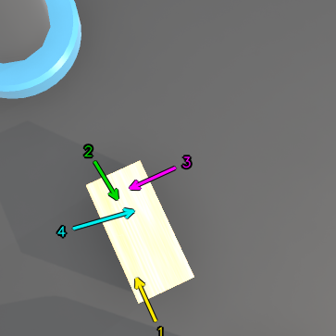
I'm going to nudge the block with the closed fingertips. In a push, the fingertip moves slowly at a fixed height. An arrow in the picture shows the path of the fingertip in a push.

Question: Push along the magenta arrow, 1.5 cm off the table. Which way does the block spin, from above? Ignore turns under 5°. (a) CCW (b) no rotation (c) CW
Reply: a
